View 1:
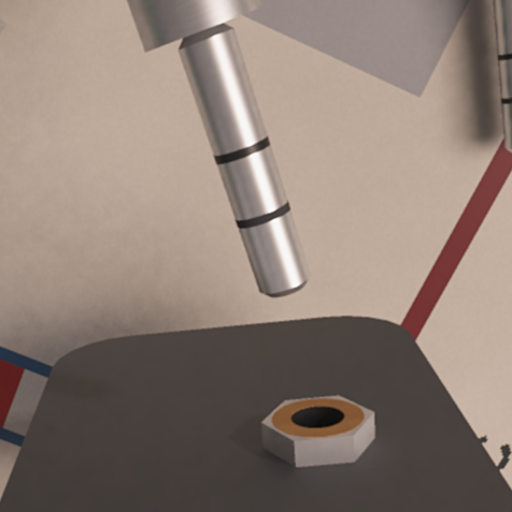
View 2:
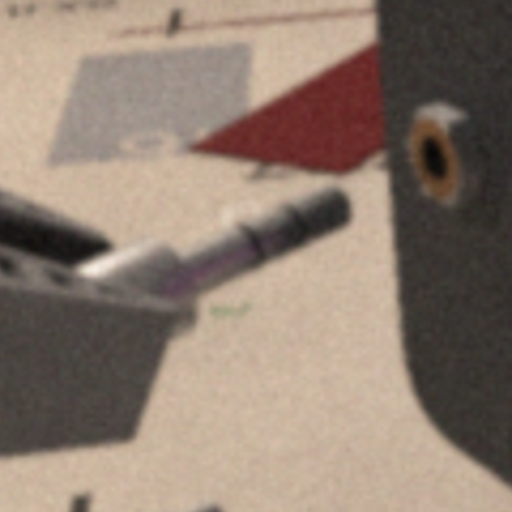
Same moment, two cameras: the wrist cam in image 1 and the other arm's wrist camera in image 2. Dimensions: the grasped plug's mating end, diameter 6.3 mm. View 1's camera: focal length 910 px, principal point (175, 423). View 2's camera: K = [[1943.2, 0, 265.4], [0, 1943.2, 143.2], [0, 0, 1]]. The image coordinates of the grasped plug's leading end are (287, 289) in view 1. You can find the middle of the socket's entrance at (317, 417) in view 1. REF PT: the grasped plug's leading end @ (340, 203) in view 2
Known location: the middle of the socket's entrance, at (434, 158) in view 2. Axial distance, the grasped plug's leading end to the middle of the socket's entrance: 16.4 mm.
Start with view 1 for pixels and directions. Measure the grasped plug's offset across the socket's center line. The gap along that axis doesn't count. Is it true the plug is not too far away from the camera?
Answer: No
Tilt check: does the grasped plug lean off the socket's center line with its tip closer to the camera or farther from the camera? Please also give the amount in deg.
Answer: 0°
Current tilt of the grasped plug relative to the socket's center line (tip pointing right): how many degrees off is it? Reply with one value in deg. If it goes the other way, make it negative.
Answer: 14
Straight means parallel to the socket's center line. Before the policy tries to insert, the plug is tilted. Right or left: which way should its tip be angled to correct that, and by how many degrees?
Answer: Left, 14 degrees
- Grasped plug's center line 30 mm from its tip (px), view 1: (202, 29)
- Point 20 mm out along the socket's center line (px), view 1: (309, 260)
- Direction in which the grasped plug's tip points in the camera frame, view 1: [0.34, 0.86, 0.37]
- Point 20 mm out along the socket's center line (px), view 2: (305, 196)
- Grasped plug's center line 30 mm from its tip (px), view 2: (164, 286)
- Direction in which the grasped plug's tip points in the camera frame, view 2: [0.74, -0.32, 0.60]
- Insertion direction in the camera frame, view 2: [0.88, -0.24, 0.41]
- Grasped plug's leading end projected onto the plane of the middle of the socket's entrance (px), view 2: (445, 171)
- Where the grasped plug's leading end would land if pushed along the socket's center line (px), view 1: (294, 415)
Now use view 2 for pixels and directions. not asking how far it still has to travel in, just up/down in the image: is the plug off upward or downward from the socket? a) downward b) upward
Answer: a
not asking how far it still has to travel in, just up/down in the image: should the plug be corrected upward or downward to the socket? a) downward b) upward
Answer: b
